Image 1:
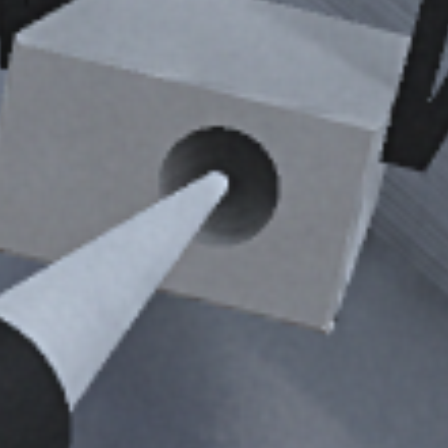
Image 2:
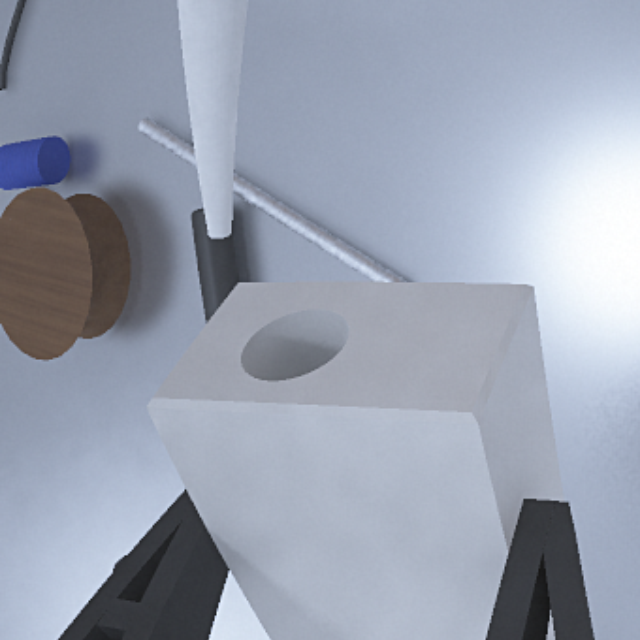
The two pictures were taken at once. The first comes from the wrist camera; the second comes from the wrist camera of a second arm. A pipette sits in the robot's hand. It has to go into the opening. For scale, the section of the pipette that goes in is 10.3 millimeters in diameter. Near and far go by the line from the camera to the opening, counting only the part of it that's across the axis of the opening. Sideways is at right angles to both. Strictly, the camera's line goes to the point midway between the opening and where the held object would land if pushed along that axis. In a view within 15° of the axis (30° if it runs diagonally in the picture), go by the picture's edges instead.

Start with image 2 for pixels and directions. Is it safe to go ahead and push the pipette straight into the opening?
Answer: Not yet. Tilt the pipette's rear end 12° left, pivoting on its tip. Move the pipette 0.35 cm right and 0.25 cm away from the camera. Then push it straight in.
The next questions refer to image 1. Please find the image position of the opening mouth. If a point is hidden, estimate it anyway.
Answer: [218, 187]
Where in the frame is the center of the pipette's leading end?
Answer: [216, 183]
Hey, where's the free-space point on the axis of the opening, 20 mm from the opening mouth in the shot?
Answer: [179, 242]
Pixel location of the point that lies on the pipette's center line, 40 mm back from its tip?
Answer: [12, 370]
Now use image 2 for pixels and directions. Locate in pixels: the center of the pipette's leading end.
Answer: [220, 233]
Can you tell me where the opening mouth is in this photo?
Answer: [294, 343]
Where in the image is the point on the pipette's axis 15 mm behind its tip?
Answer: [212, 57]
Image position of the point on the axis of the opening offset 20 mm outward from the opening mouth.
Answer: [240, 152]
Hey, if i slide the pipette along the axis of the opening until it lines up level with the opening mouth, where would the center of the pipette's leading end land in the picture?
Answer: [265, 370]
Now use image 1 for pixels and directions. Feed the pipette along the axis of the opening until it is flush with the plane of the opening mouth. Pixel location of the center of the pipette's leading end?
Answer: [242, 147]
